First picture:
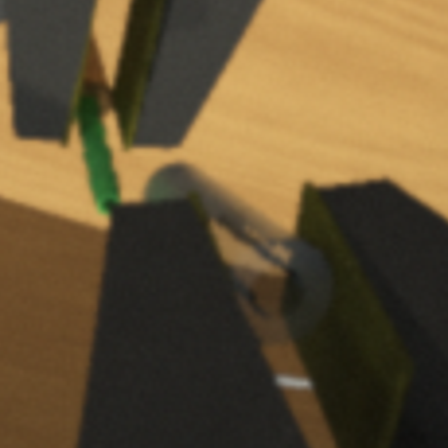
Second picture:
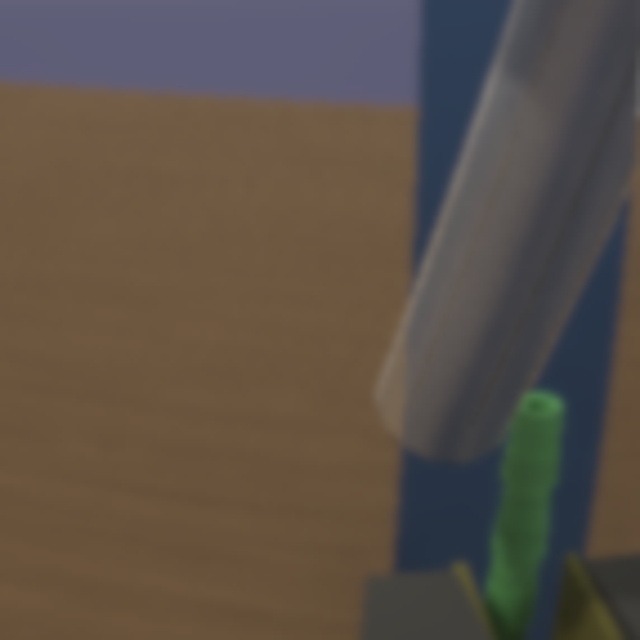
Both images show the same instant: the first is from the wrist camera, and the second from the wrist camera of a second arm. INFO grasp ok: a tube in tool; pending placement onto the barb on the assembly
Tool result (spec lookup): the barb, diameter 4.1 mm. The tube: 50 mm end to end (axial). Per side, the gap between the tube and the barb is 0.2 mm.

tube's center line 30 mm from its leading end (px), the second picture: (593, 49)
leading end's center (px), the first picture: (177, 196)
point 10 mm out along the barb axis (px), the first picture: (120, 252)
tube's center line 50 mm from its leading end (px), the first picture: (276, 291)
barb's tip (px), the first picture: (109, 205)
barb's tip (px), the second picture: (539, 404)
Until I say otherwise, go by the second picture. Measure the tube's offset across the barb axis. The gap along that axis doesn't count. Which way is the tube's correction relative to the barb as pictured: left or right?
Right
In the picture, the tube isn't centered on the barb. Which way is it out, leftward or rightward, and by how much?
Leftward, 6.5 mm
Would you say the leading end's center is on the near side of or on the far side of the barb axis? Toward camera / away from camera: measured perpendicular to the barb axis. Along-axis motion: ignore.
near side
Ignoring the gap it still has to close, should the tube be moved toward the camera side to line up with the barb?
No
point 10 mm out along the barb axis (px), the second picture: (554, 274)
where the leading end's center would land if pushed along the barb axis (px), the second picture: (439, 434)
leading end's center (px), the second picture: (442, 408)
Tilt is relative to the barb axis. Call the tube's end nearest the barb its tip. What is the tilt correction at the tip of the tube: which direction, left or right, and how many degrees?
Right, 13°
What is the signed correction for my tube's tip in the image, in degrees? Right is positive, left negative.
13°
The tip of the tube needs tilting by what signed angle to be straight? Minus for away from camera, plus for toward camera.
+23°
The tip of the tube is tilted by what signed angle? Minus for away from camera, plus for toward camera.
-23°
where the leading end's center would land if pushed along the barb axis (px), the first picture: (174, 187)
